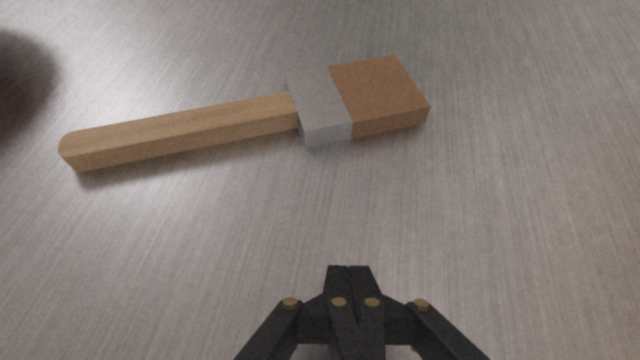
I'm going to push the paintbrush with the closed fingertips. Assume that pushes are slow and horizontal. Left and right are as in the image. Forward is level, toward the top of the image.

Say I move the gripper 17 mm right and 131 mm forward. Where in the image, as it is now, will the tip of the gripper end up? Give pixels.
(364, 71)

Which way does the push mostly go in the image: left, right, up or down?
up

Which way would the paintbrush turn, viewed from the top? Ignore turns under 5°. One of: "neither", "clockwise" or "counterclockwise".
counterclockwise

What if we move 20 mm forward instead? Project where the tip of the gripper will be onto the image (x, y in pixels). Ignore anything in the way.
(345, 232)

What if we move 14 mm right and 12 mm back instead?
(387, 306)

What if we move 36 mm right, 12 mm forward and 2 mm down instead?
(430, 250)

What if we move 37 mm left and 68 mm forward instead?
(269, 147)
